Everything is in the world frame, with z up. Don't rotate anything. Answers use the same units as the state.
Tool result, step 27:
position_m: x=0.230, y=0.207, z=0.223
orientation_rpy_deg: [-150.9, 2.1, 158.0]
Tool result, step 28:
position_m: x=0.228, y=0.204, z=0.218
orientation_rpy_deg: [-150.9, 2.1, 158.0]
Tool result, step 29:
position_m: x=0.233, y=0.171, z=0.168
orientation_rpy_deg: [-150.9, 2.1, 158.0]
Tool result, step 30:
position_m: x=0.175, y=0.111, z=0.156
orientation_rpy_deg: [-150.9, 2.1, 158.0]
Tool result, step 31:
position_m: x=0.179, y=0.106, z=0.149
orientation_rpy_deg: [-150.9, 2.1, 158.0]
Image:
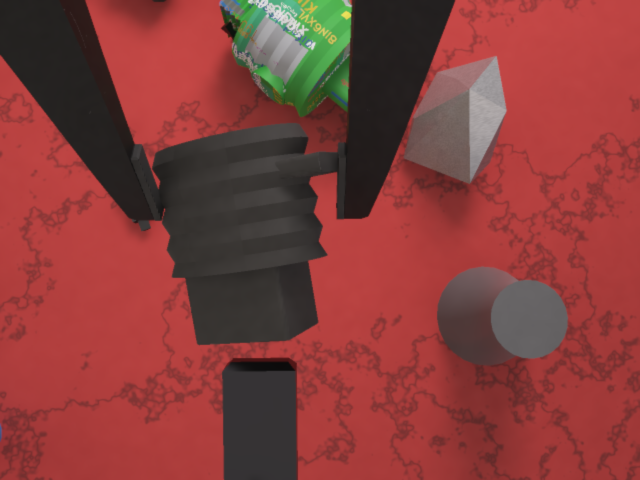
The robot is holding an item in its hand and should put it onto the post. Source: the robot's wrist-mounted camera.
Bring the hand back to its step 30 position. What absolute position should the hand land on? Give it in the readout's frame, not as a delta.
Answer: x=0.175, y=0.111, z=0.156
